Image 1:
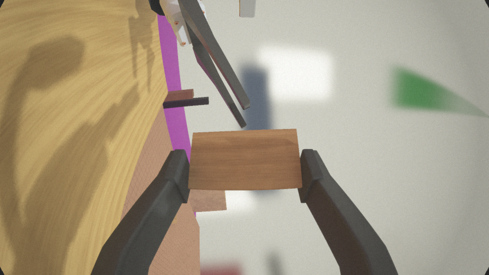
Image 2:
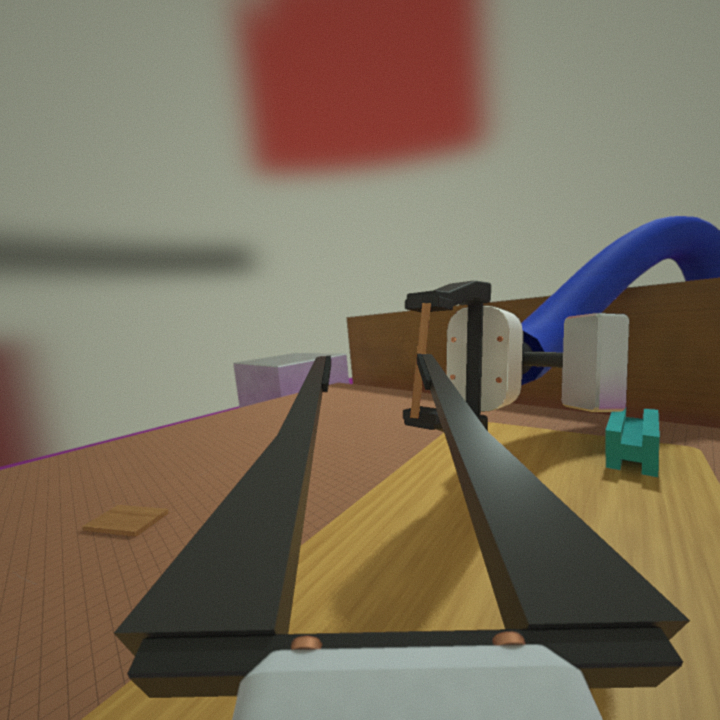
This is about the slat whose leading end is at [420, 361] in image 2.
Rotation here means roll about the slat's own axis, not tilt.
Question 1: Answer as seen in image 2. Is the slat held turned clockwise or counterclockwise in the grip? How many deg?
5° clockwise
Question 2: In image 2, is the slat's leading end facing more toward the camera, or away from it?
Toward
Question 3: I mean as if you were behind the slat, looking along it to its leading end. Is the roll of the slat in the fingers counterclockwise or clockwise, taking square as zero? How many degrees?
5° counterclockwise
